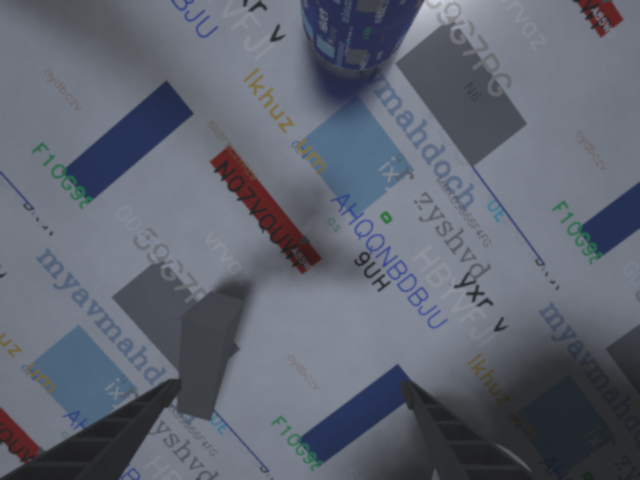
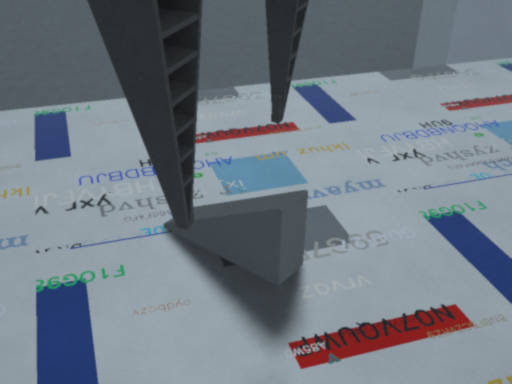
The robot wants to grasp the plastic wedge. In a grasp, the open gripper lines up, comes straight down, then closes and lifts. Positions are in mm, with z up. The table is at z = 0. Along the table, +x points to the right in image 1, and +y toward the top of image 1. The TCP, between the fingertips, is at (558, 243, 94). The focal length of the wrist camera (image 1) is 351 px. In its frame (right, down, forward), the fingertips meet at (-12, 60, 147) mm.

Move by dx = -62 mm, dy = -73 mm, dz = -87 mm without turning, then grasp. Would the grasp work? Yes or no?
No
